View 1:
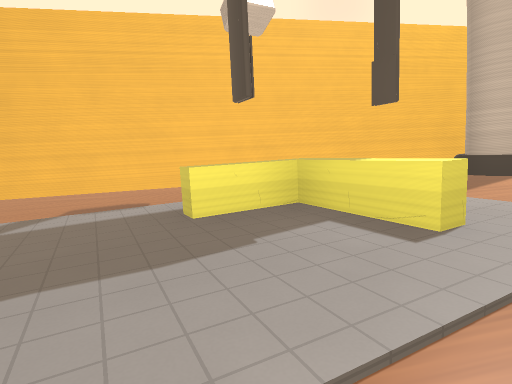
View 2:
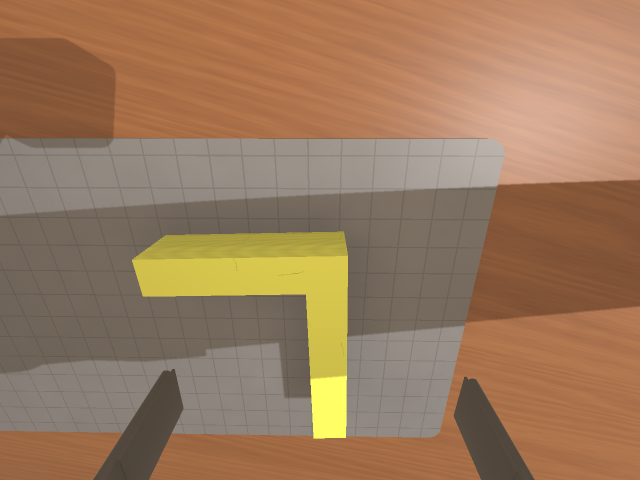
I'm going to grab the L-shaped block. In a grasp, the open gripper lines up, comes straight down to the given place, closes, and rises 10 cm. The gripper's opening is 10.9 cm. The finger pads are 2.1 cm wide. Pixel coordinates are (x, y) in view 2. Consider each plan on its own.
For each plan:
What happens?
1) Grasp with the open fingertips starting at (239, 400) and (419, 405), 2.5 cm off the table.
It's held firmly, and lifts cleanly.
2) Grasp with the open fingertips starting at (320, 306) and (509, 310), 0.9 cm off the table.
A finger hits the L-shaped block on the way in.
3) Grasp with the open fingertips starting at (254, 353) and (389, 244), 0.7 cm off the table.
It's held firmly, and lifts cleanly.
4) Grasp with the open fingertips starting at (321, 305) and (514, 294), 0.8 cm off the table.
A finger hits the L-shaped block on the way in.
